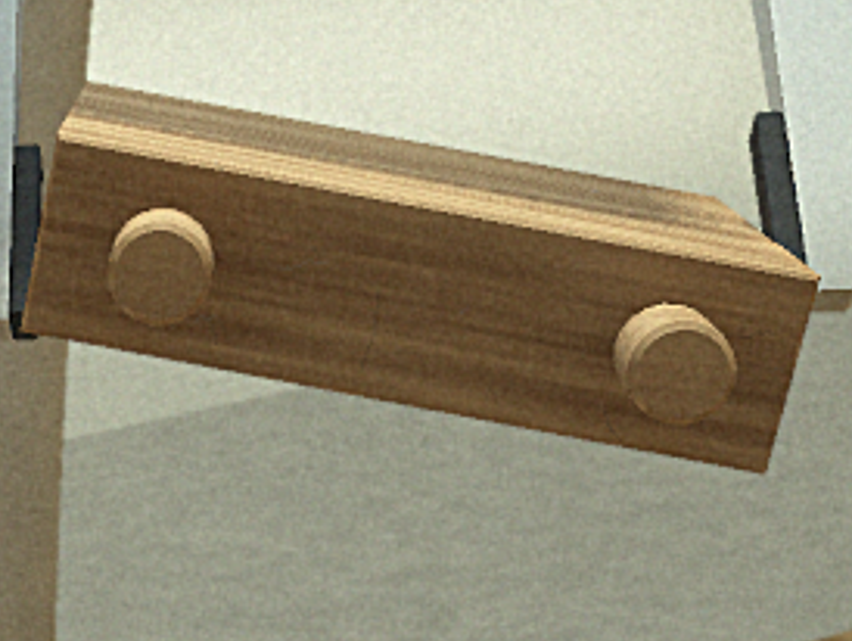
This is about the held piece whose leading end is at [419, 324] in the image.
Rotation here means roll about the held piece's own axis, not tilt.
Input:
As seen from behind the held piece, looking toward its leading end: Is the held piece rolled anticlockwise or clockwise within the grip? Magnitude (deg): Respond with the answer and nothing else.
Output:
Anticlockwise, 13°
